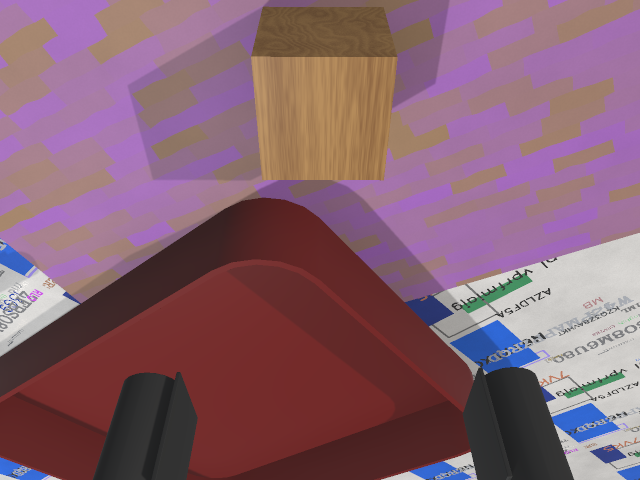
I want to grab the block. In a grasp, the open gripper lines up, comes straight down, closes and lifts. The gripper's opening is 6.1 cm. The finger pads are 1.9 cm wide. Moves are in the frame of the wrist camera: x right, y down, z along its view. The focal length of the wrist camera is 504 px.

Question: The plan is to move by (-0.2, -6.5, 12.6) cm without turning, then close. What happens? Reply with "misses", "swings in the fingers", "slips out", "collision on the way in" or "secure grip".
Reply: misses

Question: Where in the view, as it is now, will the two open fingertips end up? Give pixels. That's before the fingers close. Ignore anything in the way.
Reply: (254, 173) and (384, 170)
